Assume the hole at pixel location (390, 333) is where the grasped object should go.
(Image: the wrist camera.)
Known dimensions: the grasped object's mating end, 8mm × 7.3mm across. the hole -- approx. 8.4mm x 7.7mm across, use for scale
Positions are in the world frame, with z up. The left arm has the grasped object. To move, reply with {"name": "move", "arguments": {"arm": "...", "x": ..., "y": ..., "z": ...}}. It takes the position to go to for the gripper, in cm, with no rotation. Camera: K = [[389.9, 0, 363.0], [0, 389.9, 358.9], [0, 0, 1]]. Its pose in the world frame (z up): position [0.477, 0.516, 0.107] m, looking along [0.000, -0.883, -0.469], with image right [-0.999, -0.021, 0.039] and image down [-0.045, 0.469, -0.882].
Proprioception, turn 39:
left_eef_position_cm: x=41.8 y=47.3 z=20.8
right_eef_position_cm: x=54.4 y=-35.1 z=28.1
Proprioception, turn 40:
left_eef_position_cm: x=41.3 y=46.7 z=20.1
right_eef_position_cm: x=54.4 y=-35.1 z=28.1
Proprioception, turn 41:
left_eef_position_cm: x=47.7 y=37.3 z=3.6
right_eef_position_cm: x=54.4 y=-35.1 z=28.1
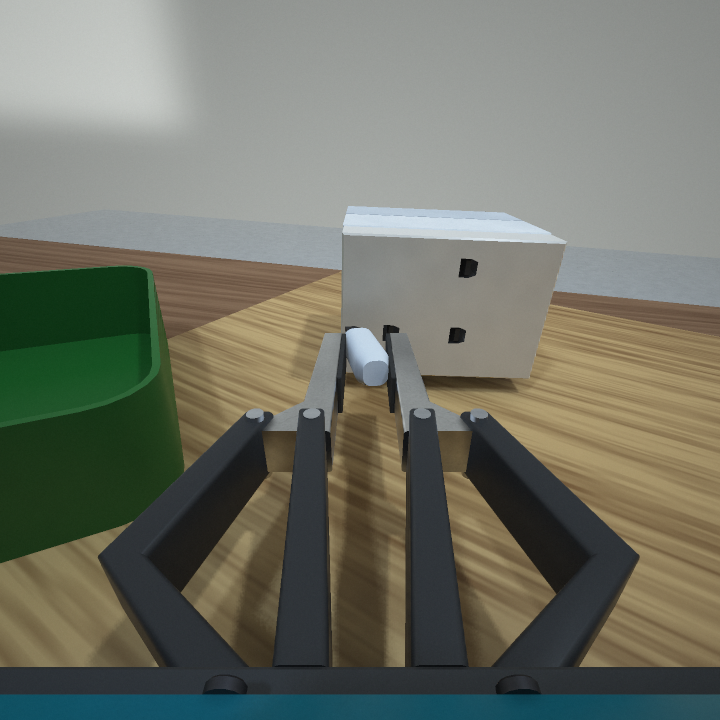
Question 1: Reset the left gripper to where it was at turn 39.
{"name": "move", "arguments": {"arm": "left", "x": 41.8, "y": 47.3, "z": 20.8}}
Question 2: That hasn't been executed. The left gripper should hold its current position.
{"name": "move", "arguments": {"arm": "left", "x": 47.7, "y": 37.3, "z": 3.6}}
